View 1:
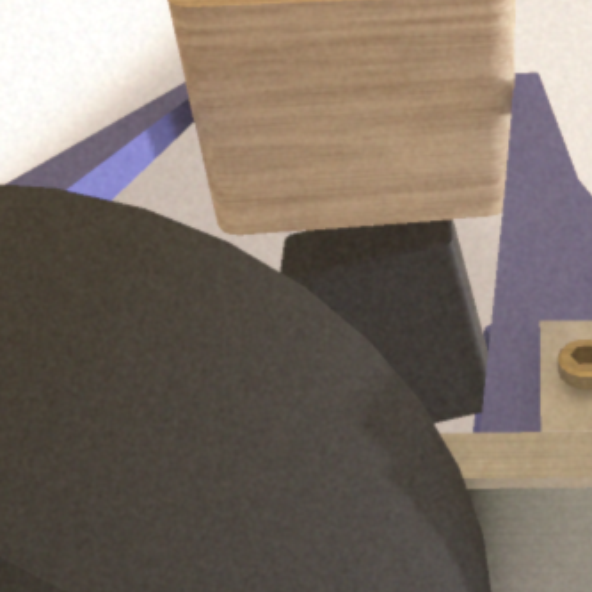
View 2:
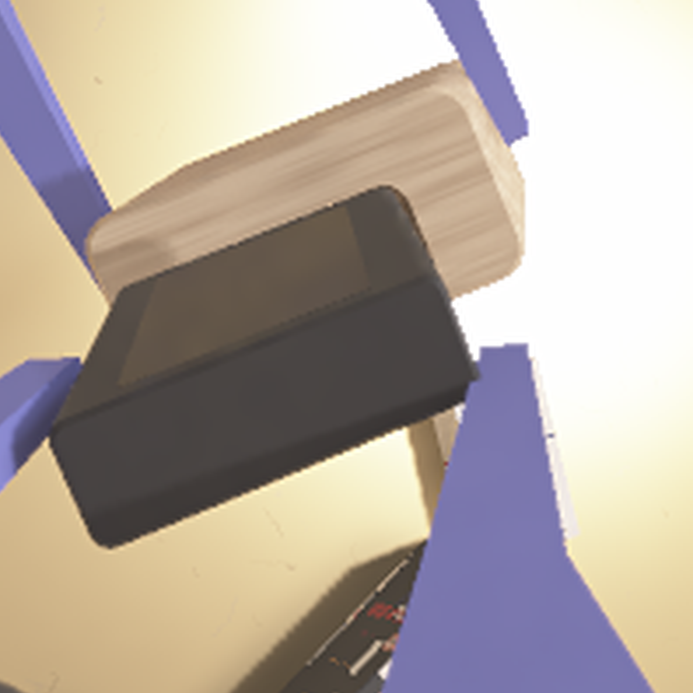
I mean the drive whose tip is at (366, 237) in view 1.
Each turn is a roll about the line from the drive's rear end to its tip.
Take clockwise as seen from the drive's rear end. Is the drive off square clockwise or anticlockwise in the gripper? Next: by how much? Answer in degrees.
18.2° anticlockwise

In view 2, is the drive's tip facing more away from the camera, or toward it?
away
